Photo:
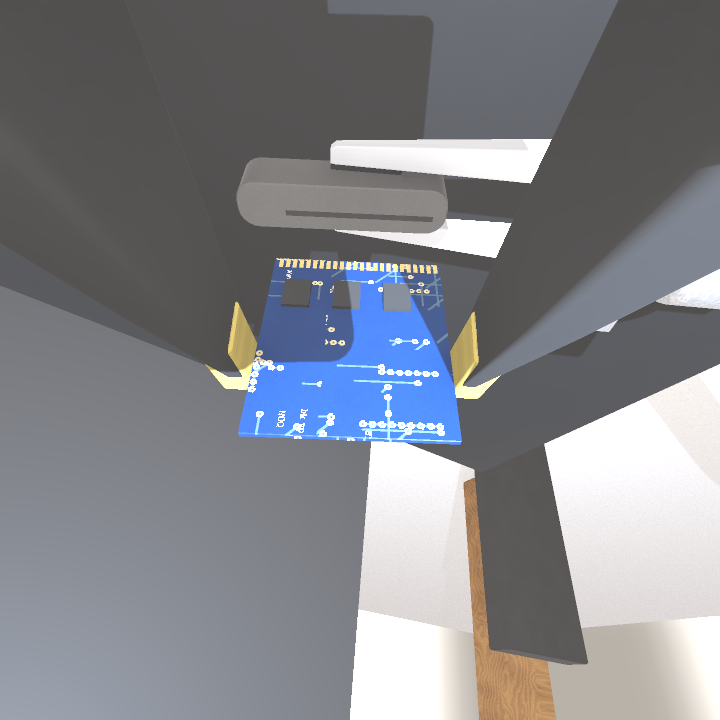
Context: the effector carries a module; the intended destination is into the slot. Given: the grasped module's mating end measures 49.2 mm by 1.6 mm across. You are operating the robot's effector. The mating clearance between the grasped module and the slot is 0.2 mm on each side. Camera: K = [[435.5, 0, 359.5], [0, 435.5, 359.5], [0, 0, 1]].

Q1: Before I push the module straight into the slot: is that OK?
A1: Yes. It's lined up and straight, so slide it straight in.
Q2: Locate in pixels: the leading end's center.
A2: (357, 263)
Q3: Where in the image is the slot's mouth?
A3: (359, 216)
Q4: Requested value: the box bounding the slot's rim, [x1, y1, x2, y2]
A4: [285, 210, 432, 222]
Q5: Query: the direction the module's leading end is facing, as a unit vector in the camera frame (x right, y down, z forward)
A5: [0.02, -0.79, 0.61]
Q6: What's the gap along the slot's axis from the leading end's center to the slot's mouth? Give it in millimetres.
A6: 24.3 mm
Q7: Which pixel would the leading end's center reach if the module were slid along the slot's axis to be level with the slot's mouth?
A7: (359, 216)
